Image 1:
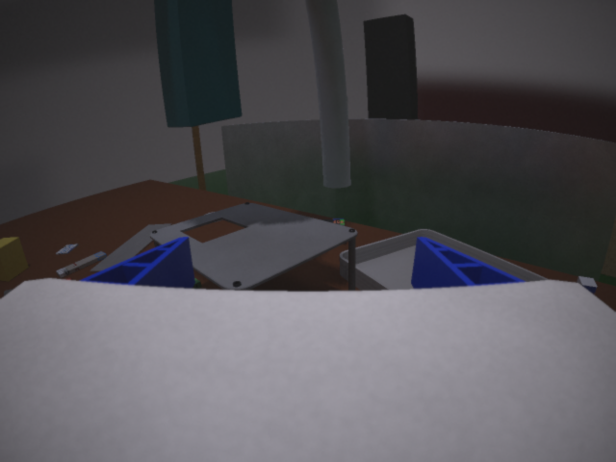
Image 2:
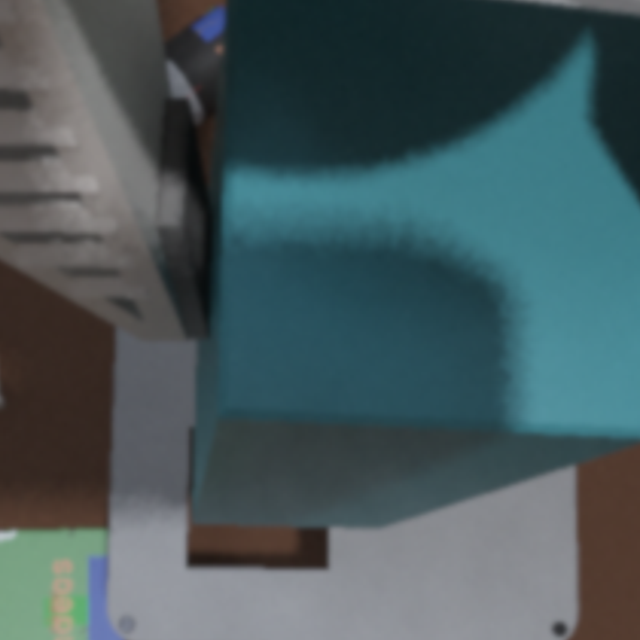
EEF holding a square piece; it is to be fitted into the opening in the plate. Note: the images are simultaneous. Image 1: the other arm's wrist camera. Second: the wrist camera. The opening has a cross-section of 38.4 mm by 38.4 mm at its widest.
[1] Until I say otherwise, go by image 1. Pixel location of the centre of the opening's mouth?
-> [213, 229]
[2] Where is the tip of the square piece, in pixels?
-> [203, 121]
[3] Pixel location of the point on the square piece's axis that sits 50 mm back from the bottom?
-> [195, 49]
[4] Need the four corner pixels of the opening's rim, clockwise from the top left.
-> [179, 230], [221, 217], [248, 226], [202, 243]
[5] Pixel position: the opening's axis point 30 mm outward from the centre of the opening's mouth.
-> [207, 189]
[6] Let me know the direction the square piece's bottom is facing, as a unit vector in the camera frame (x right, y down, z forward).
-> [0.07, 0.90, 0.44]
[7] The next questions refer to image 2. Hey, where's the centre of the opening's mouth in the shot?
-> [259, 498]
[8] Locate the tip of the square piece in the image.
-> [288, 433]
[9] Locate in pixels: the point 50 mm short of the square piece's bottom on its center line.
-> [320, 389]
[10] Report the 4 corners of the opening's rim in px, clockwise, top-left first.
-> [189, 427], [330, 432], [329, 570], [185, 567]
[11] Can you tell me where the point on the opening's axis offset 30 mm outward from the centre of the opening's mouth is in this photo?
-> [261, 478]
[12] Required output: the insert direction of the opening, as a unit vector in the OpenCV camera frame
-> [-0.14, 0.12, 0.98]
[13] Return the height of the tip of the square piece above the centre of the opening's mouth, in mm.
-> 77.3 mm
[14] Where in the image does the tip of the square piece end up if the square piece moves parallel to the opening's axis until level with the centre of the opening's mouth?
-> [275, 496]
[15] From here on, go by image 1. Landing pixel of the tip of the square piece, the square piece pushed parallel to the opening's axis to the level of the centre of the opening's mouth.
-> [216, 229]
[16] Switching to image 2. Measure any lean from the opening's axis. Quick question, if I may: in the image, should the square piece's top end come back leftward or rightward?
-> It should come back 3° leftward.
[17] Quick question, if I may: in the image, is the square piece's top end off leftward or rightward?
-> It is off 3° rightward.
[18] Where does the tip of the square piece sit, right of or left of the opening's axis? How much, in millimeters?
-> right, 4.3 mm
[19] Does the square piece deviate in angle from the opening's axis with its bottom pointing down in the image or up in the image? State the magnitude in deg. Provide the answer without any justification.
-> up, 4°
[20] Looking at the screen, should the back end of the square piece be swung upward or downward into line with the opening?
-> upward
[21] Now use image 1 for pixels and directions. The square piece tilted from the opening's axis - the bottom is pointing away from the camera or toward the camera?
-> away
